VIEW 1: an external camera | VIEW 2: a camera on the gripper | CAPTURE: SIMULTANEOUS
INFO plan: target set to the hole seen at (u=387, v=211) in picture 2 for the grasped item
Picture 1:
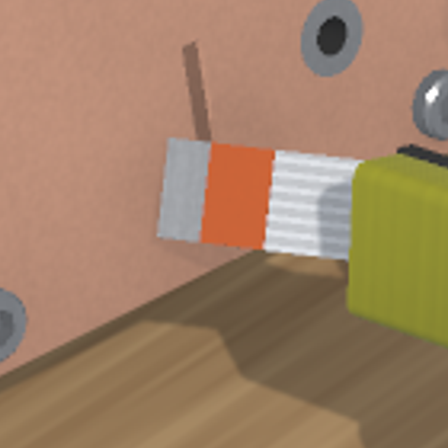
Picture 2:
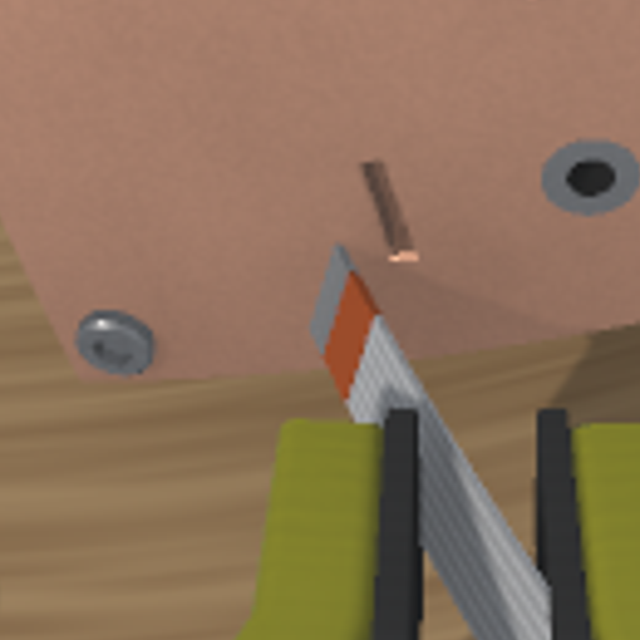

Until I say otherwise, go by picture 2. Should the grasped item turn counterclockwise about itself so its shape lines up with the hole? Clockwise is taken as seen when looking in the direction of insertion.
Yes
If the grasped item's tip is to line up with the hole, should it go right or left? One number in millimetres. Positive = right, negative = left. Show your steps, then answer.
Tip at (325, 287), hole at (387, 211)
Gap along the axis ≈ 1.5 mm
Pushed straight in, it lands at (327, 276)
Its miss has a component of 52.1 px left
Scale that way ≈ 12.89 px/mm
Offset = 52.1 / 12.89 = 4.0 mm
Final answer: 4.0
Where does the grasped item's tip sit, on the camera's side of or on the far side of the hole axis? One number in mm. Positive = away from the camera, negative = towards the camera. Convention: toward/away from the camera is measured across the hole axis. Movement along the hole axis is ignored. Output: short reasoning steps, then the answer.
Picture 2: tip at (325, 287), hole at (387, 211)
Picture 1: tip at (165, 187), hole at (199, 95)
Let g be the gap along the axis, d the offset away from picture 2's camera, and s the offset to the right in picture 2
s ≈ -4.0 mm
In picture 2 it looks 7.0 mm out along the axis: 0.62 g + 0.79 d + 0.02 s = 7.0
In picture 1 it looks 8.7 mm across the axis (down is positive): 0.97 d - 0.25 s = 8.7
Solving: g = 1.3 mm, d = 7.9 mm
Final answer: 7.9
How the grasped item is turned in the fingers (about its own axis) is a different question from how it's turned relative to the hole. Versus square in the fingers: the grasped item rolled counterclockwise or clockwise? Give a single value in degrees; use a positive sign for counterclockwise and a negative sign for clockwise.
-17
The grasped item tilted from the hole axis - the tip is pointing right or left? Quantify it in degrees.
20° left
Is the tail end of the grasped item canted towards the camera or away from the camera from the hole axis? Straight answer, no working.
Towards
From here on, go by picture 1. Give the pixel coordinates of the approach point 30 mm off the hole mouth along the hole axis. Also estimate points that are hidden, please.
(446, 178)
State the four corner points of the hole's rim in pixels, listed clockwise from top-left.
(184, 48), (198, 42), (214, 142), (200, 148)
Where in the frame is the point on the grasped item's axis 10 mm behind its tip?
(270, 200)
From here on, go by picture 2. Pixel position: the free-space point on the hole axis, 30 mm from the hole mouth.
(365, 490)
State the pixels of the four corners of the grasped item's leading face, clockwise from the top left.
(334, 244), (343, 245), (317, 329), (308, 328)
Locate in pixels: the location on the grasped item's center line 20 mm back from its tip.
(408, 443)
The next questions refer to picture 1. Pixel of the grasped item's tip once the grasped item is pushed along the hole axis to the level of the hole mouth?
(153, 183)
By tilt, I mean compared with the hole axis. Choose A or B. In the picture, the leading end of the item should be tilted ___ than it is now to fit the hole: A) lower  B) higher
B
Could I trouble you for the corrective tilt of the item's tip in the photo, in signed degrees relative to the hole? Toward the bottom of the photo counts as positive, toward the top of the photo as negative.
-11°
